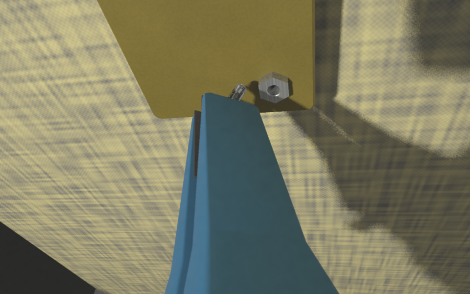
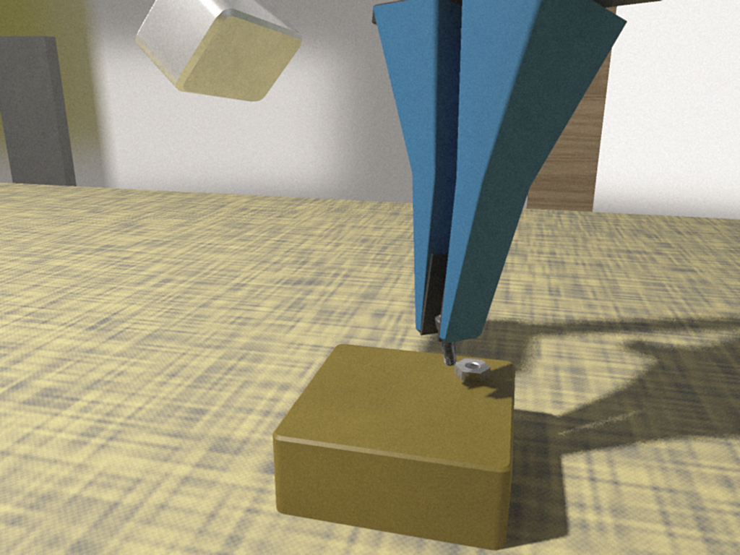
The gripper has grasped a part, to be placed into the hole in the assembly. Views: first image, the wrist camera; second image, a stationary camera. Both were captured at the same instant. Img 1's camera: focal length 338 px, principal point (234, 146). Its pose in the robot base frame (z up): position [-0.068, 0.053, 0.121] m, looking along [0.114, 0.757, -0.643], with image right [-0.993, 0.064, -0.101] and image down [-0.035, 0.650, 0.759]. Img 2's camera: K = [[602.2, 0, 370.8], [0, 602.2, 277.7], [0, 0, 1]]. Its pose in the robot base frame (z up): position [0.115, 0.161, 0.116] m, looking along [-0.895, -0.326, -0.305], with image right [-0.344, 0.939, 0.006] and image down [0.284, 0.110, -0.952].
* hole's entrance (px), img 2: (472, 365)
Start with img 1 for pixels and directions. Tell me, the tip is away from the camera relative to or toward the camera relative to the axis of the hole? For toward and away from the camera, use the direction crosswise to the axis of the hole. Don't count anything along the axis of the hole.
toward
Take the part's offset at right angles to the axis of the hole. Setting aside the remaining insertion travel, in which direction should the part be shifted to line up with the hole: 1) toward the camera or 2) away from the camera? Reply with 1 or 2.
2
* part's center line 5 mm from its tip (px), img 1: (234, 97)
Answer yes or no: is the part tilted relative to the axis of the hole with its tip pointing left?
no
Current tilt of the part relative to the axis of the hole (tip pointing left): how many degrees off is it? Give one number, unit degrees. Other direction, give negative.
-19
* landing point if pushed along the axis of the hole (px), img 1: (242, 78)
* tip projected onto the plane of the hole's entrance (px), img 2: (449, 377)
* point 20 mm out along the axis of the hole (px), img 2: (476, 308)
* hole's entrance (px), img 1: (273, 90)
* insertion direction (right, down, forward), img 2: [-0.01, 0.95, 0.30]
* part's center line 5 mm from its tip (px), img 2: (449, 350)
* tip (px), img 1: (241, 88)
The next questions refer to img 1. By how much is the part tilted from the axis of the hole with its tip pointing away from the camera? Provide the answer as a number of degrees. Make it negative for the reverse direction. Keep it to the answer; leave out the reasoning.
2
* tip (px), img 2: (450, 362)
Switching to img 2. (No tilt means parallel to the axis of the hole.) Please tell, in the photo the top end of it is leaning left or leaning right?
left
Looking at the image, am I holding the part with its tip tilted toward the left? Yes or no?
No
